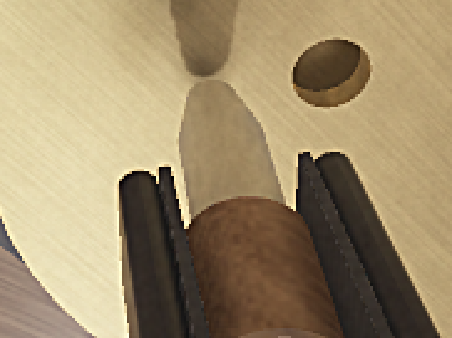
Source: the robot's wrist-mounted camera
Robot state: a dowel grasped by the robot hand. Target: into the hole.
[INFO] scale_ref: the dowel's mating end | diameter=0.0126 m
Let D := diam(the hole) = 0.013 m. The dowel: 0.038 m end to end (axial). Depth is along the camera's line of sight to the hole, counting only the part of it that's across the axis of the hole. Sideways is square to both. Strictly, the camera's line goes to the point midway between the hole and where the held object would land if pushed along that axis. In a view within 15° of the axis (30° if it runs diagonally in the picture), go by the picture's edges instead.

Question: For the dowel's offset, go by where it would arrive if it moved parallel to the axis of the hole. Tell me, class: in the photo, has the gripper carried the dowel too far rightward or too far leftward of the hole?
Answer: It has carried it too far leftward.

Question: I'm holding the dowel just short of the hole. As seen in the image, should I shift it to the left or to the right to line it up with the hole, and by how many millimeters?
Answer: To the right, 19 mm

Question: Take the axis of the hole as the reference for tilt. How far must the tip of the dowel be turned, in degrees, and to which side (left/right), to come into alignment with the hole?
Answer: 5 degrees, left

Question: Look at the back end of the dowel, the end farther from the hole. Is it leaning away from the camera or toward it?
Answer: Away
